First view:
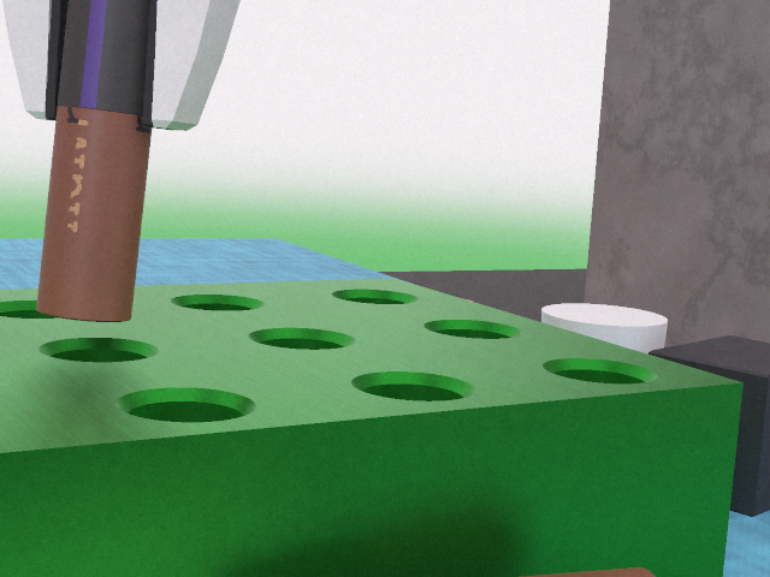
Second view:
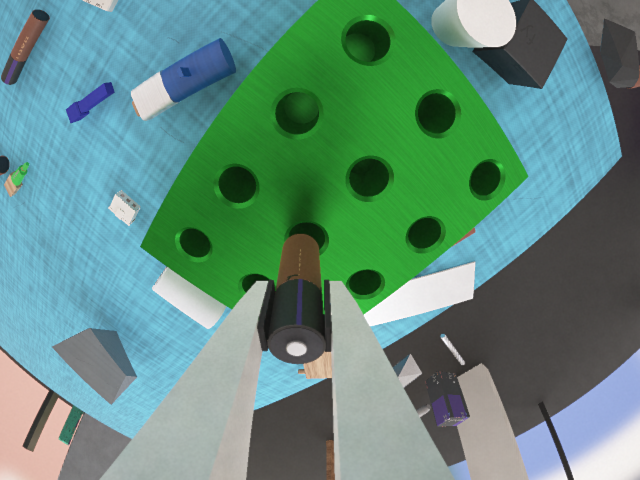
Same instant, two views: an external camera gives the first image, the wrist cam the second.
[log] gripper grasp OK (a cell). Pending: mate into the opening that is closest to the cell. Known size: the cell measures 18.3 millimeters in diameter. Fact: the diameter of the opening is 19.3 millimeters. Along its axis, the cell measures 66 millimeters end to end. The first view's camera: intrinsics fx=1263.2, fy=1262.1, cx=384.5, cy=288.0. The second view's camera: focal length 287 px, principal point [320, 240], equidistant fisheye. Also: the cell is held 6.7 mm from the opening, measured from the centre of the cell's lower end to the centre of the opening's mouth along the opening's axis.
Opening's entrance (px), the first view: [99, 349]
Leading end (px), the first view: [83, 315]
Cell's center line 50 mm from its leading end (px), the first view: [111, 61]
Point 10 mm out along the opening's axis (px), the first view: [100, 299]
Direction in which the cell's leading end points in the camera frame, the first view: [-0.12, 0.99, 0.07]
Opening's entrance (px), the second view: [306, 240]
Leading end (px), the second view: [300, 250]
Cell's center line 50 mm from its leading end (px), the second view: [297, 315]
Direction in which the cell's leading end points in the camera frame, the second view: [-0.04, -0.43, 0.90]
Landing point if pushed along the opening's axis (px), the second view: [301, 243]
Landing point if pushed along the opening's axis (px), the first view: [83, 349]

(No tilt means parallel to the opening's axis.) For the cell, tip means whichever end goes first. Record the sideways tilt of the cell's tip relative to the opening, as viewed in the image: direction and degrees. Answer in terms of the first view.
Left, 4.5°

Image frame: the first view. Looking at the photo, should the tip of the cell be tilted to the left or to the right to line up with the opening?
To the right.

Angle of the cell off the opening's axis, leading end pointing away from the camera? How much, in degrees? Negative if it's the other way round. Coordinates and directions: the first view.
-4.0

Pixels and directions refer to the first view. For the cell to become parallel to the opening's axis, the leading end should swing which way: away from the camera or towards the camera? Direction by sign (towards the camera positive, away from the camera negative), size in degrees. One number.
-4.0

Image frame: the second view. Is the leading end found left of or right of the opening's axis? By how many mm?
Left, 2.5 mm

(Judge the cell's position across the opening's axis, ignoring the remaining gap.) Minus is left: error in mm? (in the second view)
-2.5 mm
